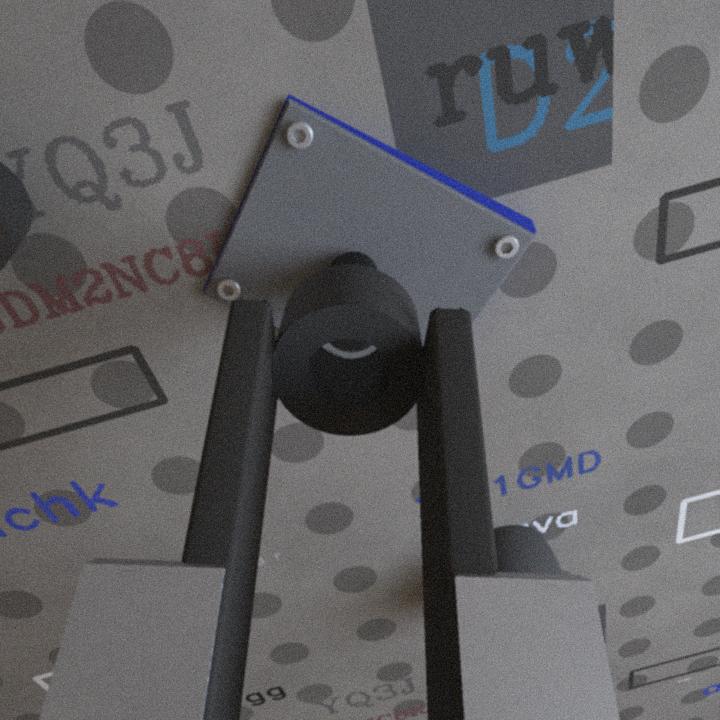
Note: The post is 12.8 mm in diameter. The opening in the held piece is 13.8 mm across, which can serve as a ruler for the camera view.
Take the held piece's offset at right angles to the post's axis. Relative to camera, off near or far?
Near
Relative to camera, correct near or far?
Far
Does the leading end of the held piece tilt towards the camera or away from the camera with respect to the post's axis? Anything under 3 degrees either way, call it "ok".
ok
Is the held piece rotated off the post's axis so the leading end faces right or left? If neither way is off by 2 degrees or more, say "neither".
neither
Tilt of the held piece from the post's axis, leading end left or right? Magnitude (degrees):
0 degrees
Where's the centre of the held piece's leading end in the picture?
[350, 327]
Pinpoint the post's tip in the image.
[351, 330]
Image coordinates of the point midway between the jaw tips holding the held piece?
[349, 340]
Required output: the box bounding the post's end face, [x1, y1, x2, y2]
[328, 310, 374, 349]
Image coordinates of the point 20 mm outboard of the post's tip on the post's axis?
[349, 381]
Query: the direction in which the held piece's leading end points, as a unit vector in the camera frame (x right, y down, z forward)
[0.01, -0.52, 0.85]
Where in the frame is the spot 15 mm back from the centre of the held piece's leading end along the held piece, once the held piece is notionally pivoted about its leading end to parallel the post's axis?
[348, 369]
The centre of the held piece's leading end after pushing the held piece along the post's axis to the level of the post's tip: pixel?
[351, 295]
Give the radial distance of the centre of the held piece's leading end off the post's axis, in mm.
8.3 mm
